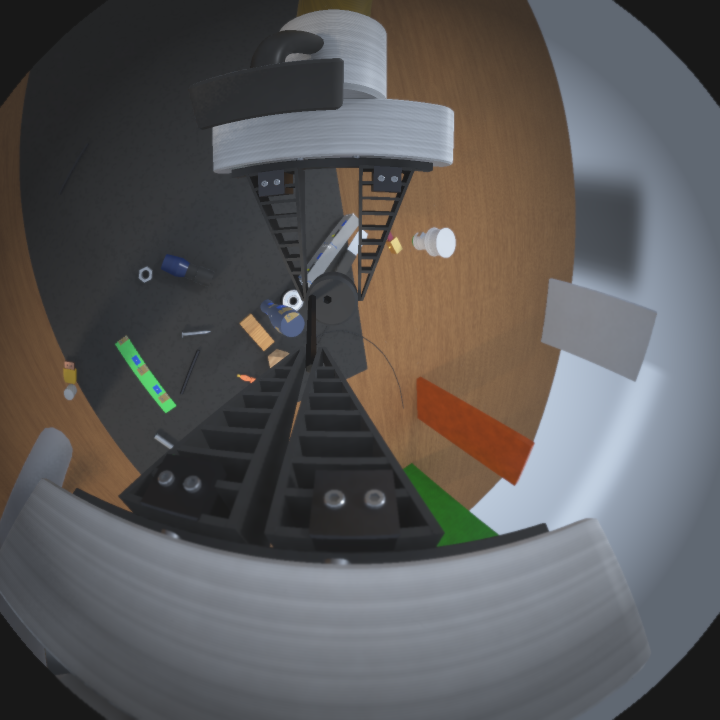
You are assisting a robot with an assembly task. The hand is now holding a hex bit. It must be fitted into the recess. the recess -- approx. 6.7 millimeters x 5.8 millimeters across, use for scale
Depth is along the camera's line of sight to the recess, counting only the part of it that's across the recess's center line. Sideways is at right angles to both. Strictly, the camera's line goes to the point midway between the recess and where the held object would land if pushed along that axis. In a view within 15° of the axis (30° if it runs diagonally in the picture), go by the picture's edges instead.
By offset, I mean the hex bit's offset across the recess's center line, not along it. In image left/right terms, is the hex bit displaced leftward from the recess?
Yes
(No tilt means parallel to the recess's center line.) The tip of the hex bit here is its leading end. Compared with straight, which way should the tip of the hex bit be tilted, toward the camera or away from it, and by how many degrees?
Away from the camera, 4°
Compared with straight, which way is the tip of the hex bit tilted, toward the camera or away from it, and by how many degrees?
Toward the camera, 4°
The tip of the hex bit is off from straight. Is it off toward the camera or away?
toward
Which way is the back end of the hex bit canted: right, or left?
It's canted right.
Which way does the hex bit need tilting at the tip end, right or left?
Right
